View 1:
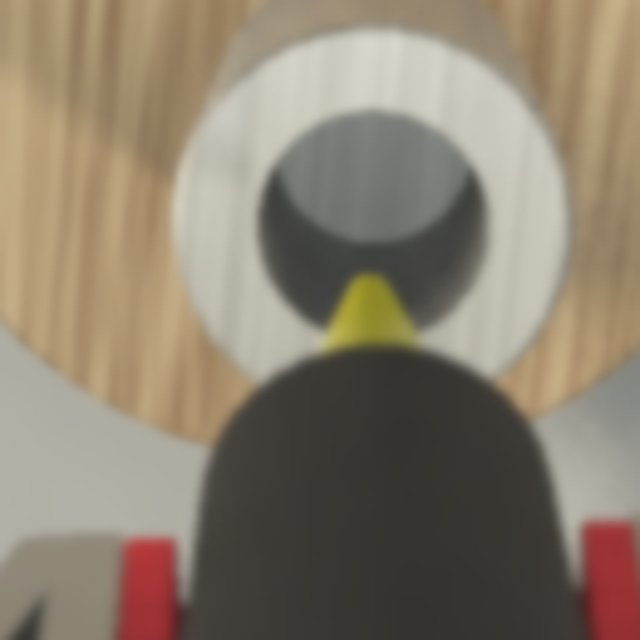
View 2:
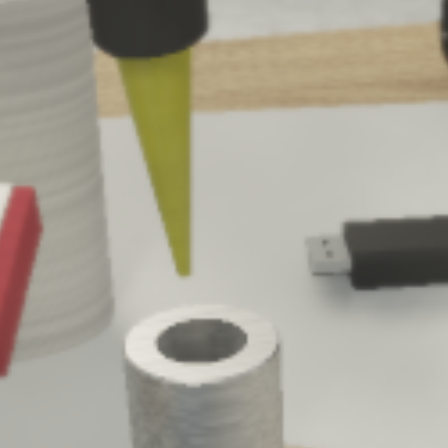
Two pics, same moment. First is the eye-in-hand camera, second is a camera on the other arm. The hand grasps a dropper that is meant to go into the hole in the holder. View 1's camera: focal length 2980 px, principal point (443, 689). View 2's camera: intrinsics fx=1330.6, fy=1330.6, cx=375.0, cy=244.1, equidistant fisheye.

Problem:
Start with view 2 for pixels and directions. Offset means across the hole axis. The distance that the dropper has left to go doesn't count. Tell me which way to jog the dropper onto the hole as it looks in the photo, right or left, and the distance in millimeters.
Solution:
Right, 2 millimeters
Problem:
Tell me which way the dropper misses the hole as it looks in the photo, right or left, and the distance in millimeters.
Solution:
Left, 2 millimeters
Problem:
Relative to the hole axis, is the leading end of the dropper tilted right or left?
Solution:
Right
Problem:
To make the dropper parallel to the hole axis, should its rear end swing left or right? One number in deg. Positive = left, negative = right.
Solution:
-4.2
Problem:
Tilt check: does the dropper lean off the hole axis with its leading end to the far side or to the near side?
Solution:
Far side
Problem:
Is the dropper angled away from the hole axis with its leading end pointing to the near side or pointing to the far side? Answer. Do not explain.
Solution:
Far side
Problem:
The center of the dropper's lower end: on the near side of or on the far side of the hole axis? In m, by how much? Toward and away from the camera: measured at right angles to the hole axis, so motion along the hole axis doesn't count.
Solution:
0.000 m
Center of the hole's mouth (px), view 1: (373, 227)
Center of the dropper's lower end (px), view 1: (369, 293)
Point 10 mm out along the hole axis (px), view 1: (373, 262)
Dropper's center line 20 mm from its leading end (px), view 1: (374, 418)
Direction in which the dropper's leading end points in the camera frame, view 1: [-0.03, -0.39, 0.92]
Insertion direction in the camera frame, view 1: [-0.02, -0.31, 0.95]
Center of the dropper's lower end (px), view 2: (185, 274)
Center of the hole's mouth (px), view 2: (201, 340)
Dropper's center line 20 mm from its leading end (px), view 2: (164, 129)
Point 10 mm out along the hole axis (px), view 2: (197, 272)
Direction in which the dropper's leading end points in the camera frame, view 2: [0.06, 0.88, 0.47]
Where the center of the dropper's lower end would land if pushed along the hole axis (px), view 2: (189, 342)
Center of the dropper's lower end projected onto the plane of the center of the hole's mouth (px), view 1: (369, 257)
